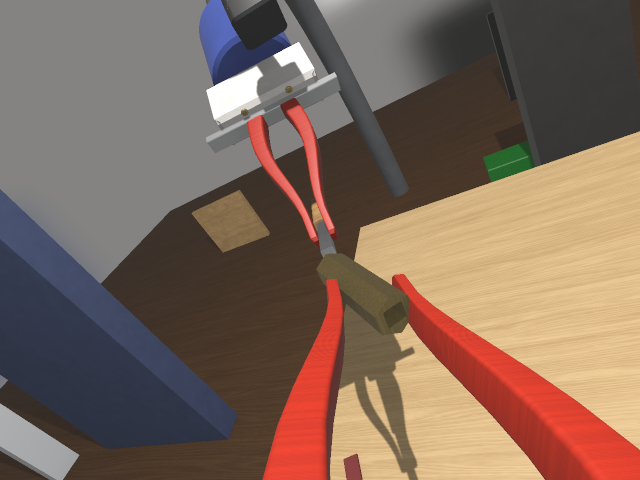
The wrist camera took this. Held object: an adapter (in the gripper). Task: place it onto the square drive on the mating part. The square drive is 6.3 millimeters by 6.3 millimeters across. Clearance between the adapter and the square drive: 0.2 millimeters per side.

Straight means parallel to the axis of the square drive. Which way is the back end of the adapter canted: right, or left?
It's canted right.

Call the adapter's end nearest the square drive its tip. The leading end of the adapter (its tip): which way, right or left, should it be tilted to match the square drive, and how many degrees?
Right, 21°

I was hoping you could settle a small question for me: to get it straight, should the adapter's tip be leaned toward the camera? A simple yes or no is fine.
No

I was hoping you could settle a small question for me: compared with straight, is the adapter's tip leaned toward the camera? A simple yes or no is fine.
Yes

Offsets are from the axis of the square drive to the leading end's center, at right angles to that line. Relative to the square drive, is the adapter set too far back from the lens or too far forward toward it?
Too far forward toward the lens, 3.6 mm.

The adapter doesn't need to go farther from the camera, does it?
Yes, it does.
